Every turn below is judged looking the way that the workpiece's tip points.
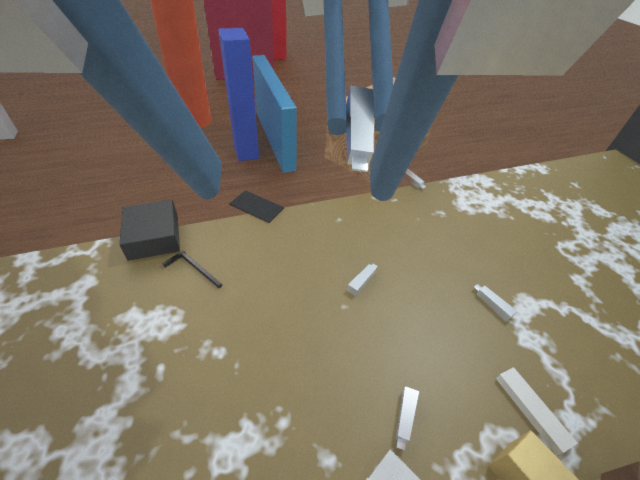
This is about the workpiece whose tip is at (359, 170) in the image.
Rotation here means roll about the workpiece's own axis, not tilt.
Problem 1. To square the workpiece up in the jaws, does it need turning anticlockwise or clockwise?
clockwise
